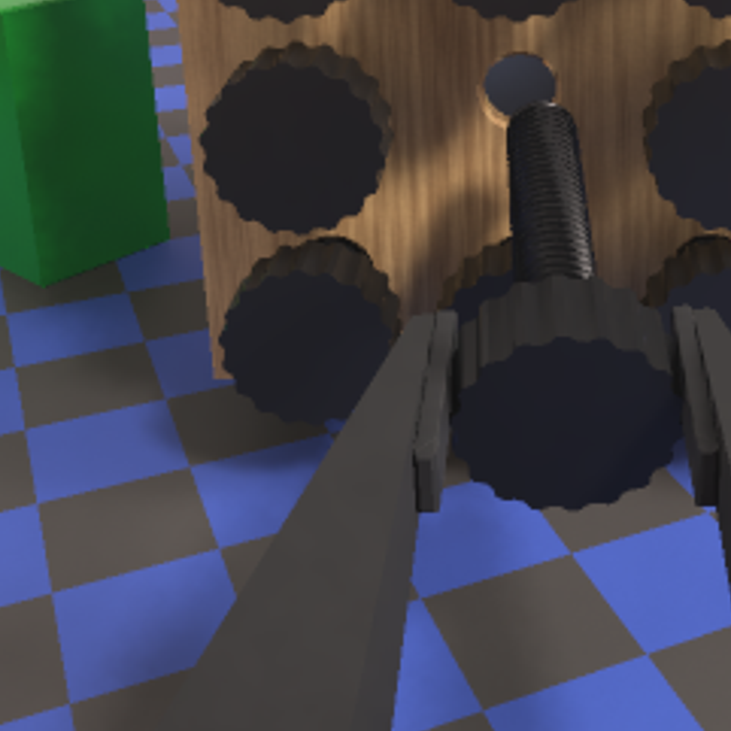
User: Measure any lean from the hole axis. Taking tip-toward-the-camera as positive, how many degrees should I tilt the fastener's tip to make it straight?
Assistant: -11 degrees
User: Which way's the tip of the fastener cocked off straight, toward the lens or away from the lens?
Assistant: Toward
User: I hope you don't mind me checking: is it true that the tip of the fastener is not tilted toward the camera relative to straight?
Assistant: No
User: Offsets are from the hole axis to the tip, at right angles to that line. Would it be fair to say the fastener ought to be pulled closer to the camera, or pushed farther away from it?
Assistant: pulled
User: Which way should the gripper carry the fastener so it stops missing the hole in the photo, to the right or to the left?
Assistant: It should carry it to the left.
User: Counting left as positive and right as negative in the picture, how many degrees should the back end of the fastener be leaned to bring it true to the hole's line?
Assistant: 4°
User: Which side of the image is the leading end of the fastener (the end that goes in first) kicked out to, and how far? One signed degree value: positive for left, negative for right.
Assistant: 4°
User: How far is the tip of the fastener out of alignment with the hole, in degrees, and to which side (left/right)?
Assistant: 4 degrees, left
